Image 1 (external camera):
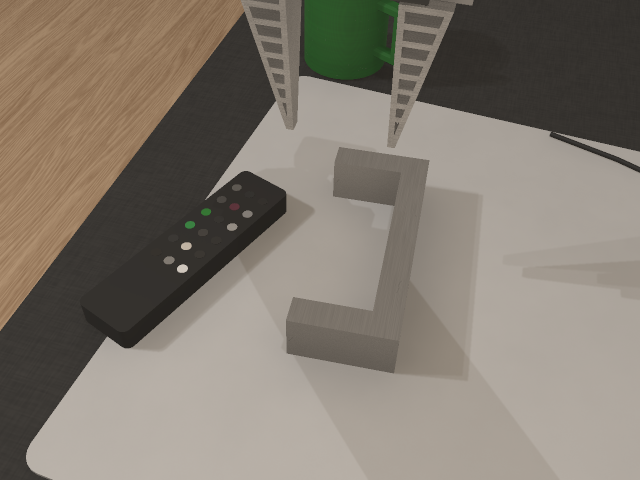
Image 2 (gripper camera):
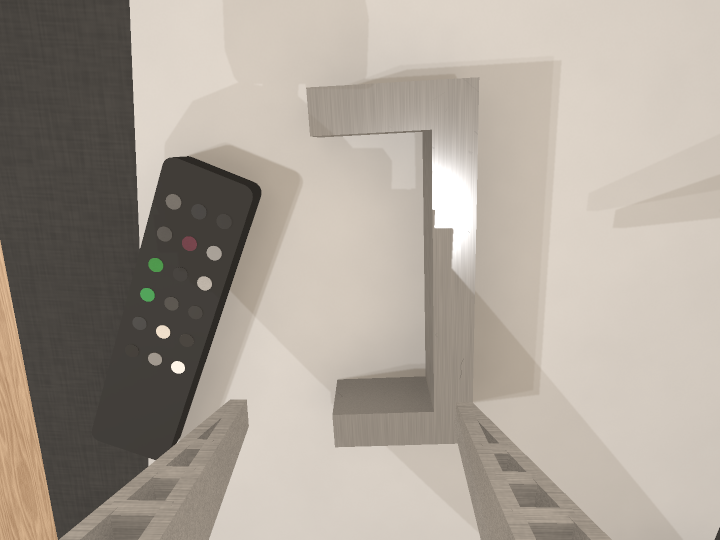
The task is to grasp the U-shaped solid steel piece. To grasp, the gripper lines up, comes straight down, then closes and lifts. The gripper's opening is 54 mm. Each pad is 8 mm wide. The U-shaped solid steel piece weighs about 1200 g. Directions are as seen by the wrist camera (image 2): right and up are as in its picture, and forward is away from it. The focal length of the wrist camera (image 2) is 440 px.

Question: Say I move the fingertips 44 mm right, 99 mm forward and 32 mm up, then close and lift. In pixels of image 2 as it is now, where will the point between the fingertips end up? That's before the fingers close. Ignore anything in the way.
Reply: [445, 281]

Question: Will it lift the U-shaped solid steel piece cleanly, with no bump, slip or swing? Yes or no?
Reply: Yes
